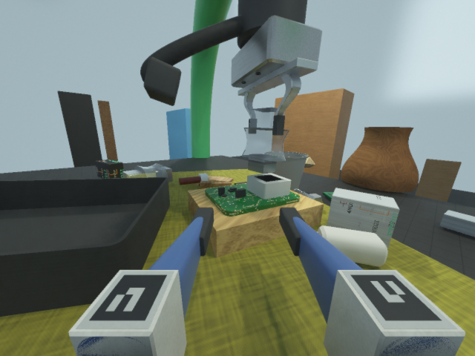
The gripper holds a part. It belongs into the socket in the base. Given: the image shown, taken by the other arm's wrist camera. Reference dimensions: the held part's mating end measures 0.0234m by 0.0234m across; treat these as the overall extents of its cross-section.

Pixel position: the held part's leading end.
(261,171)

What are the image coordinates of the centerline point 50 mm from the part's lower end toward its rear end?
(266,127)

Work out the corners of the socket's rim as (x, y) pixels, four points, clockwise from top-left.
(253,176), (270,174), (284,179), (266,181)

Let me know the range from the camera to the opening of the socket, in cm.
20.4 cm

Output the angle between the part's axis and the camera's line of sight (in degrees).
80°

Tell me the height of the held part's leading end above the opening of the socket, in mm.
6.4 mm

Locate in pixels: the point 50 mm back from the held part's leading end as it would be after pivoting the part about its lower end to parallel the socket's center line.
(264,127)

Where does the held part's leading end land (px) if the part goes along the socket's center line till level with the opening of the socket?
(261,176)

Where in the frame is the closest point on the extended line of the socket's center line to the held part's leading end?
(268,172)

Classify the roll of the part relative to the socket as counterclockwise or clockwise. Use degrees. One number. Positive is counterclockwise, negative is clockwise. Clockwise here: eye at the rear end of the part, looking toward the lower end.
16

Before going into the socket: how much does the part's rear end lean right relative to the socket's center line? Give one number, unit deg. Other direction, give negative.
2

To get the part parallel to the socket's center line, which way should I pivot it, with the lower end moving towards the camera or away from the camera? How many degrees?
Away, 3°

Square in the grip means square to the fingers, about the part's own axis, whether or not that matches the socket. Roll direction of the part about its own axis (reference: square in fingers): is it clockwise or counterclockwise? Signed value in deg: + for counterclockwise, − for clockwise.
23

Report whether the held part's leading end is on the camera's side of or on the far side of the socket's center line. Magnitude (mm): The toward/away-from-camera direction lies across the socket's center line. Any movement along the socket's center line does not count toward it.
Hard to tell from this view: probably between 4.0 mm to the camera's side and 16.0 mm to the far side. A closer look or another angle would help.

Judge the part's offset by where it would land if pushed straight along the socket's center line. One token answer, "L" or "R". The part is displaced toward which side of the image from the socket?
L
